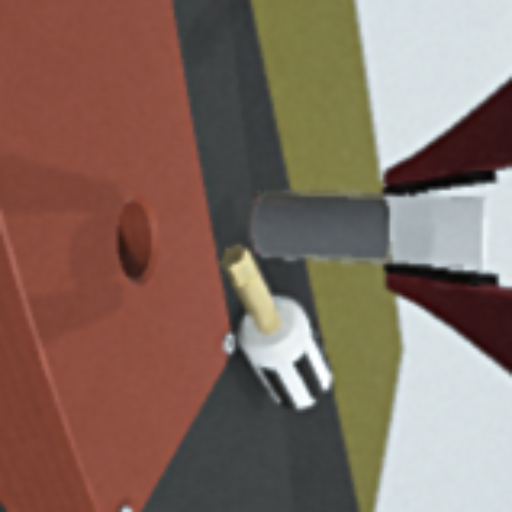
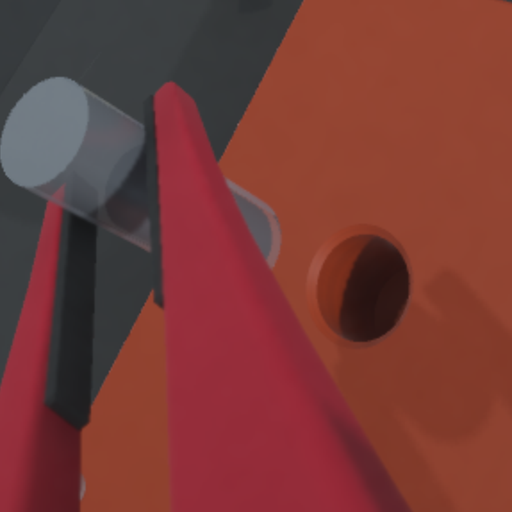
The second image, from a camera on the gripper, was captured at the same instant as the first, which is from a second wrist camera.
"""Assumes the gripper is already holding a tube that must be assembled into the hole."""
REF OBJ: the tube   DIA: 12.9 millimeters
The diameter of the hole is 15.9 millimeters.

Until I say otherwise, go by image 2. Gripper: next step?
Swing the tube's rear end 2° down in the image and 3° away from the camera, pivoting on its tip. Move the tube 2.2 mm up in the image and 2.3 mm towards the camera. Then push it straight in.
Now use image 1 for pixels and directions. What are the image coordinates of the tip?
[259, 223]
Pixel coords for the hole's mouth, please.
[139, 240]
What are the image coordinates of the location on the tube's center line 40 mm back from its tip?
[471, 232]
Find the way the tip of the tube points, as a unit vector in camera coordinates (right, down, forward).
[-0.96, -0.04, 0.28]
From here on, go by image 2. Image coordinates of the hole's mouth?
[357, 284]
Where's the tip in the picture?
[243, 245]
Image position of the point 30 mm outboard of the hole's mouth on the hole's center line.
[242, 226]
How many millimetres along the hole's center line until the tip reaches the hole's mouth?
25.4 mm
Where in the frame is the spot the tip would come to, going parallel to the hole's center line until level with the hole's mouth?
[340, 292]
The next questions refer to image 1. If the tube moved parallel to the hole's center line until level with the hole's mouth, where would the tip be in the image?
[141, 225]
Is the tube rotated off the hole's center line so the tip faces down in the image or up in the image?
Up
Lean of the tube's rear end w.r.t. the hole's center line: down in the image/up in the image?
Down
